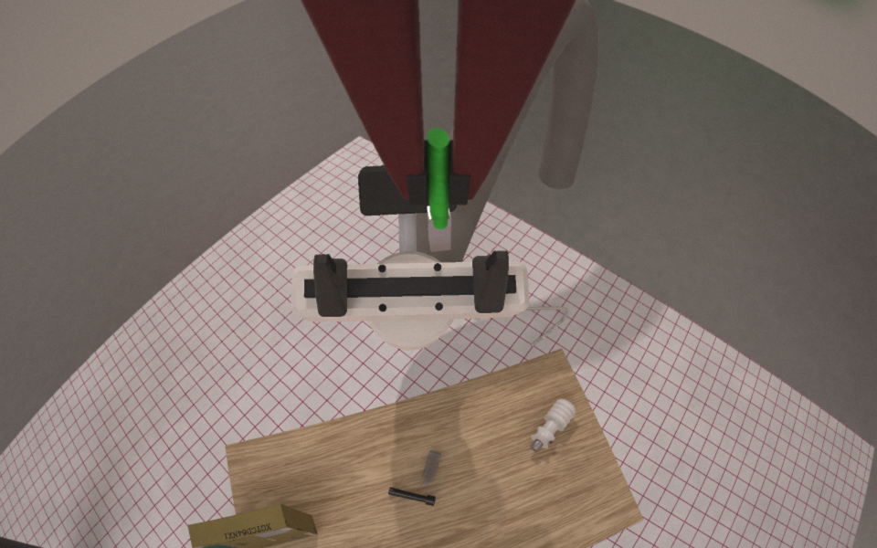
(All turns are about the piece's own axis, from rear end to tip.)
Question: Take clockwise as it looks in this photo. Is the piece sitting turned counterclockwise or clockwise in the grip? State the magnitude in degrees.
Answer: Counterclockwise, 8 degrees
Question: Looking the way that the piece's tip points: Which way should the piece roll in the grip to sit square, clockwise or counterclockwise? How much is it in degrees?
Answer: Clockwise, 8 degrees
